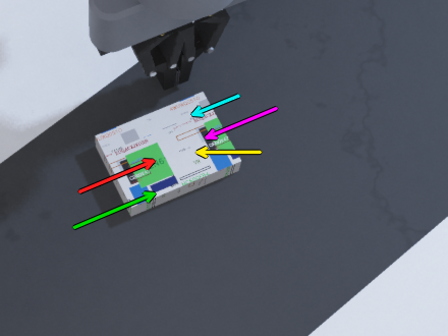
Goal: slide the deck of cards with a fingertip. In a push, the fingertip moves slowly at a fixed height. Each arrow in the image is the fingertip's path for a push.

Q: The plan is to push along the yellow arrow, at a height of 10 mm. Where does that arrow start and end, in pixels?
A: From (260, 152) to (197, 152)

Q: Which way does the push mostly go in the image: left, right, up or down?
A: left

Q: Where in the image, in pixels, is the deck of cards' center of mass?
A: (167, 153)

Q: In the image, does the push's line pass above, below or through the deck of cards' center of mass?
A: Through it

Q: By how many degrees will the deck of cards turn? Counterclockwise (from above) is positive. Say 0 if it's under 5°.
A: 0
